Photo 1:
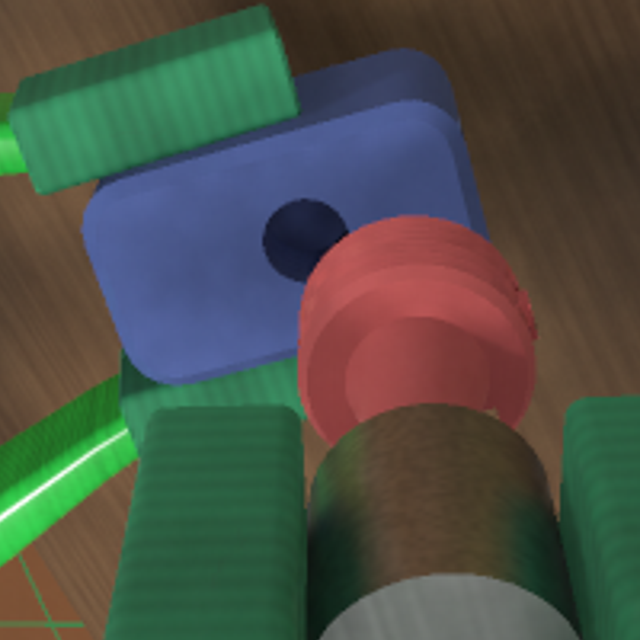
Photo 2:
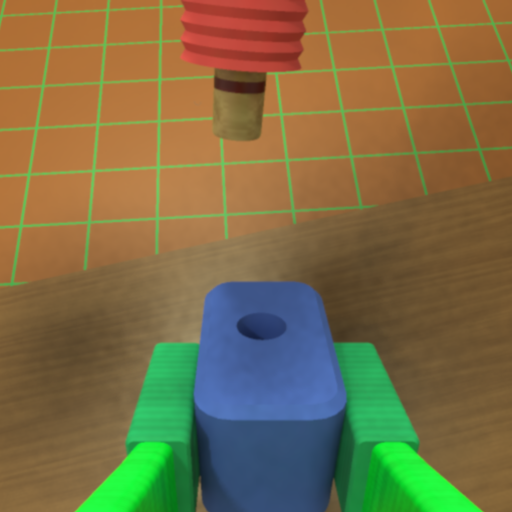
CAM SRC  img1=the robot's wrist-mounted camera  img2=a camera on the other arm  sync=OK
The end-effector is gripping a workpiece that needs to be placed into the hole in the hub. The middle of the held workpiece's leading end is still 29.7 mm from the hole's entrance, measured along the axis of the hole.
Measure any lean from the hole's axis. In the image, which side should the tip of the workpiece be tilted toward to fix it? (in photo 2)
Right

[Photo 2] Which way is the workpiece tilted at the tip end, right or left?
Left

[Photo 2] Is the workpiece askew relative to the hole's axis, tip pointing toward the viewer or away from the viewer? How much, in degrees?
away, 1 deg

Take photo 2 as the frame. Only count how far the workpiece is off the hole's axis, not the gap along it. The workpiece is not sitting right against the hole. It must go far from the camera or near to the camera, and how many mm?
Near to the camera, by 11 mm.

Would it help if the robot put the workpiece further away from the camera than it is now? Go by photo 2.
No

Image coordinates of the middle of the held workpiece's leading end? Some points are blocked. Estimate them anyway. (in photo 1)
[406, 270]

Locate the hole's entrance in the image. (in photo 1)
[306, 241]

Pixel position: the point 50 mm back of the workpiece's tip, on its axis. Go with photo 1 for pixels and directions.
[439, 611]

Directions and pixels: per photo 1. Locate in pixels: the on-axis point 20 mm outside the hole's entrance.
[301, 309]

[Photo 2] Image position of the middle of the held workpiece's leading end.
[236, 134]

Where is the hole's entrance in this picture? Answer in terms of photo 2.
[261, 325]

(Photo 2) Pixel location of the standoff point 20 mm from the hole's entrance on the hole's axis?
[264, 218]

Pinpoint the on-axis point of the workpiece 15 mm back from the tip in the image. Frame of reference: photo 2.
[243, 23]

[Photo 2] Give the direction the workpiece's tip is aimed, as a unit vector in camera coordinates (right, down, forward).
[-0.07, 0.79, 0.61]

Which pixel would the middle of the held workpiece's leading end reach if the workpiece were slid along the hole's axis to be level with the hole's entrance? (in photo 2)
[237, 295]

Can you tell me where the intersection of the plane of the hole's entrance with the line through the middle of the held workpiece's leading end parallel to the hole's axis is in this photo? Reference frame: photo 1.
[396, 173]

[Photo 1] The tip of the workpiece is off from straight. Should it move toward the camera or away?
away

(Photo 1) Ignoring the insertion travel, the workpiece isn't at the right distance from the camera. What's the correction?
Move it farther from the camera.

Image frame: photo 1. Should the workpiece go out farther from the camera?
Yes

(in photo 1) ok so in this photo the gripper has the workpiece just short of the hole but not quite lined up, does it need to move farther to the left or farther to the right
farther to the left
